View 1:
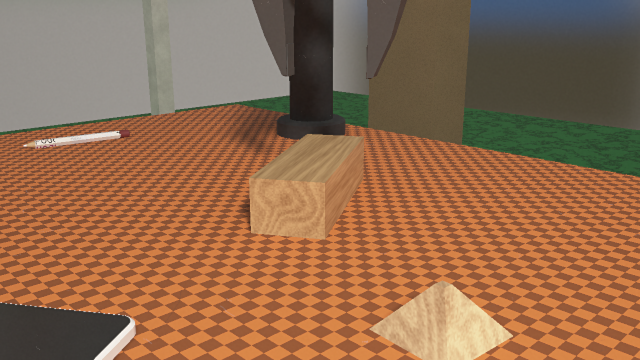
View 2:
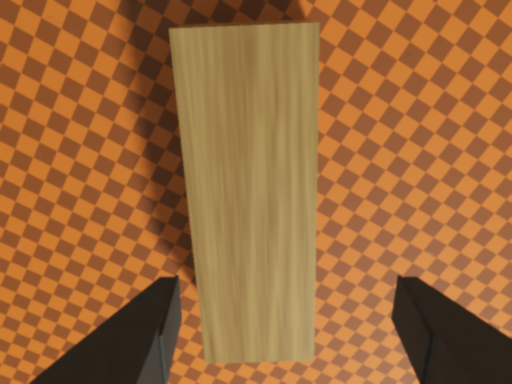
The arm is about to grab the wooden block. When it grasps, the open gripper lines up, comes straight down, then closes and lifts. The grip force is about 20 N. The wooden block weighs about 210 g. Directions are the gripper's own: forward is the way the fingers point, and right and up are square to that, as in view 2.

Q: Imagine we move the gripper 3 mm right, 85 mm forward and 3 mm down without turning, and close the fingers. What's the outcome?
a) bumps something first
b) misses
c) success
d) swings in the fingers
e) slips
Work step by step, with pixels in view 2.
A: Open fingertips: (215, 193) and (347, 193)
Their height above the table: 18 mm
Way in: a finger hits the wooden block at (210, 198).
Answer: a

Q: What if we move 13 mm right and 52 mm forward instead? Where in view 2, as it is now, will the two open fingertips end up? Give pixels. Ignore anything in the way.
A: (233, 218) and (388, 218)

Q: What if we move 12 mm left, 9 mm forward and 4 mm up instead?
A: (147, 269) and (349, 269)

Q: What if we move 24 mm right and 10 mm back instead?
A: (262, 318) and (490, 318)

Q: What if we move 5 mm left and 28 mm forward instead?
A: (178, 248) and (355, 248)

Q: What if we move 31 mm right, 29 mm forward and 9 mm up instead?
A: (281, 226) and (462, 226)

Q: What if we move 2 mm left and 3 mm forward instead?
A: (175, 291) and (384, 291)
